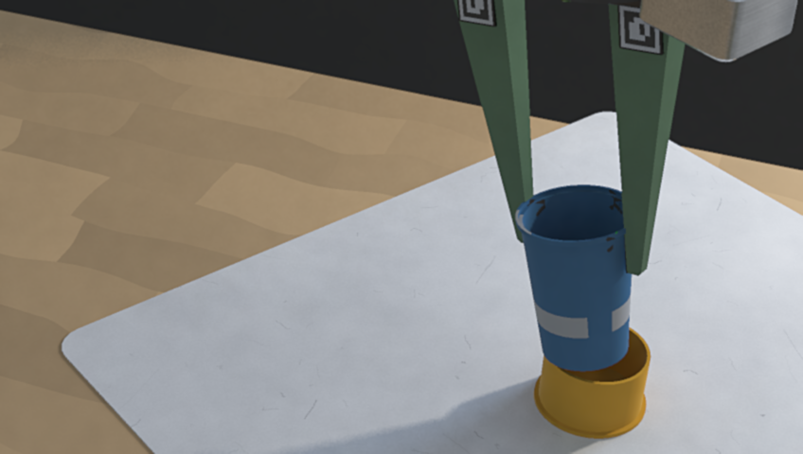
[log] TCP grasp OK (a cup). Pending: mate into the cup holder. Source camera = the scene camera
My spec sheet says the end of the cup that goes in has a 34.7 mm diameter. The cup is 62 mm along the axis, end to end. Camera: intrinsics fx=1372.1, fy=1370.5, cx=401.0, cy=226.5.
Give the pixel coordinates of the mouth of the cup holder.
[597, 349]
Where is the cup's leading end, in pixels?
[584, 346]
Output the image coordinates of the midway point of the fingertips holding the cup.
[580, 257]
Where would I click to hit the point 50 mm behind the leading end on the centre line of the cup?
[578, 239]
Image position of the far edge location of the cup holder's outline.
[602, 319]
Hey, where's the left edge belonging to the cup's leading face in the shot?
[542, 345]
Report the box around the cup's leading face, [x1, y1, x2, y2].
[542, 324, 627, 370]
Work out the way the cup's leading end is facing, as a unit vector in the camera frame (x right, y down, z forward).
[0.11, 0.88, 0.47]
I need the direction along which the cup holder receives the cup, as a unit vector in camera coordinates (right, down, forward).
[-0.05, 0.82, 0.57]
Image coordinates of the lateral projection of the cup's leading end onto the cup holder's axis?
[599, 340]
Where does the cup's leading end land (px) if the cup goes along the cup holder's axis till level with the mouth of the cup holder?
[583, 355]
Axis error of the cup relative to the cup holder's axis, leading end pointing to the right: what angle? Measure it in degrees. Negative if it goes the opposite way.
10
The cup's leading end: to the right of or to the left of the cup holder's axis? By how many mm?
Left, 5.4 mm
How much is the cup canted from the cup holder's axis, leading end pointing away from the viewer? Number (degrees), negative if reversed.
-5
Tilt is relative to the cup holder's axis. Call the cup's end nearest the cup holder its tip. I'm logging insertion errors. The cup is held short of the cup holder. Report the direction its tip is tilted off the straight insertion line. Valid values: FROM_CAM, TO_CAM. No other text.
TO_CAM
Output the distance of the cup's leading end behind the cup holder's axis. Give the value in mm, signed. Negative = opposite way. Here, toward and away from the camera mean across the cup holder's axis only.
-5.4
